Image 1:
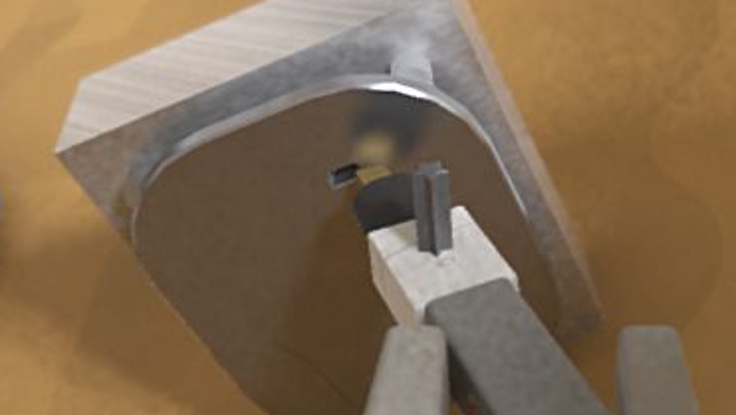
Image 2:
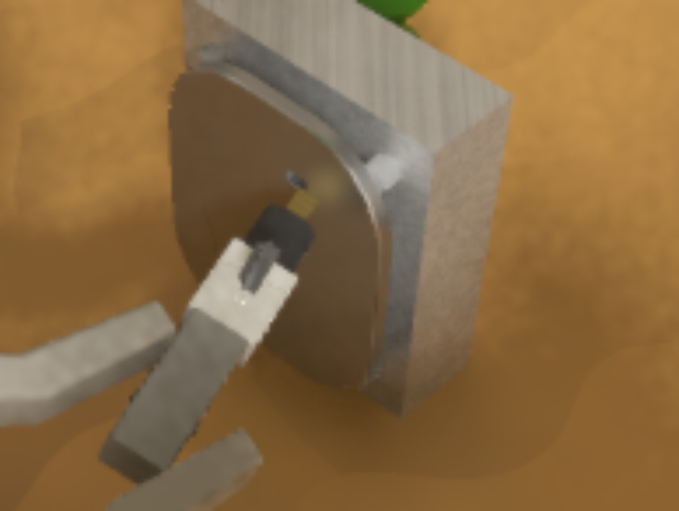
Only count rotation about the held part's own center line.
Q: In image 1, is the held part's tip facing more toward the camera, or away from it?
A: Away
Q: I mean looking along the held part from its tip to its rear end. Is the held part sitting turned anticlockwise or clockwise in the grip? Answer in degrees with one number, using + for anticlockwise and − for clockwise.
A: -1
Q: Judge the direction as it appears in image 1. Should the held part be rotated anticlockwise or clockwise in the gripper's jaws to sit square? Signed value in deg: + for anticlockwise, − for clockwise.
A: -1
